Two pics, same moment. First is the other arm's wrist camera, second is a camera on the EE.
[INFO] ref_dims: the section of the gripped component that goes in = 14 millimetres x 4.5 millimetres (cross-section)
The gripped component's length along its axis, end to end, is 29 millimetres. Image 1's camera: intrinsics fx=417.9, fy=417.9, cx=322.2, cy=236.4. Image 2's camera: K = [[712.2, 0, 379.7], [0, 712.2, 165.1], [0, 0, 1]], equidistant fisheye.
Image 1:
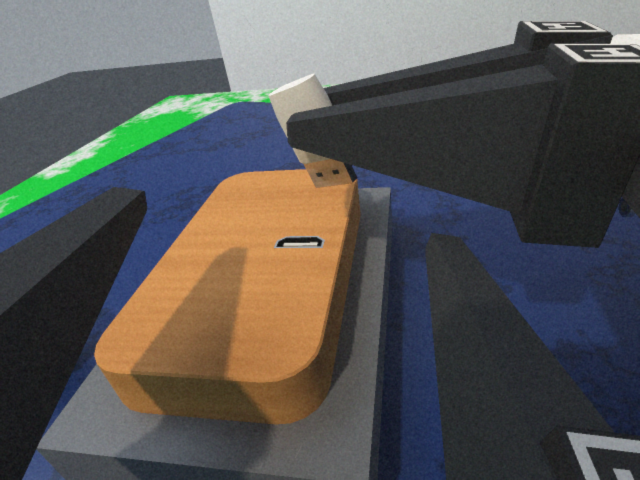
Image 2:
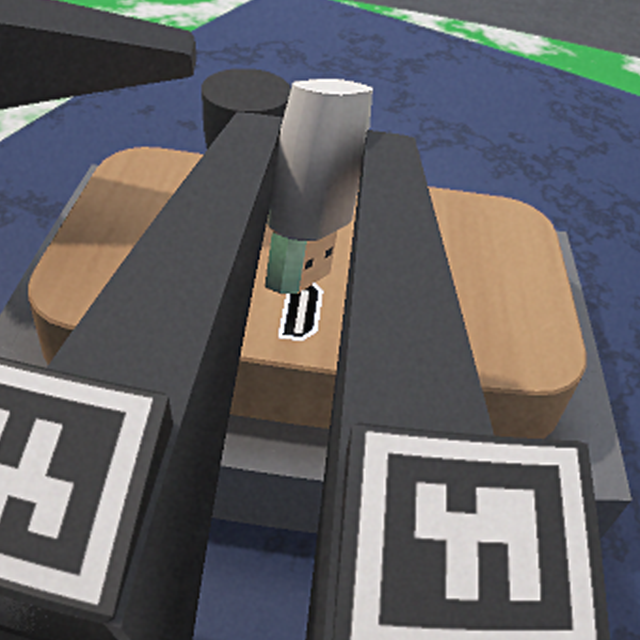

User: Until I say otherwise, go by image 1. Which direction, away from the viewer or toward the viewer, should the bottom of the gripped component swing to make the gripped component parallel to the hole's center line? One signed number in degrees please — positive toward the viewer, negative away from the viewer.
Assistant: -7
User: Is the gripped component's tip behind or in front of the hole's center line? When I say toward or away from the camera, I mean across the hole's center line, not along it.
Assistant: in front
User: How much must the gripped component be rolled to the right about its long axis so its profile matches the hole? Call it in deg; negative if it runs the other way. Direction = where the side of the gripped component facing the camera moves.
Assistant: +25
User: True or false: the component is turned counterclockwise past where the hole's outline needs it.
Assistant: False
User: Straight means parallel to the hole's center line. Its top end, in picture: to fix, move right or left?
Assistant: right
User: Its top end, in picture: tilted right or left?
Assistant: left
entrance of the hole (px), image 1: (300, 242)
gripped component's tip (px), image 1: (337, 182)
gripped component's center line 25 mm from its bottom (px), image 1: (298, 100)
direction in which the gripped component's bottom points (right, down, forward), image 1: [0.43, 0.79, 0.43]
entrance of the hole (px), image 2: (302, 308)
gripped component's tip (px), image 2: (301, 279)
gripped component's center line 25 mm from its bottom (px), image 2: (328, 117)
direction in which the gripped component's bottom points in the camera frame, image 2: [-0.18, 0.95, 0.25]
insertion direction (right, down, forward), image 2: [-0.15, 0.83, 0.54]
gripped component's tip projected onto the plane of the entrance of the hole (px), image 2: (292, 368)
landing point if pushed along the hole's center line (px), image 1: (345, 241)
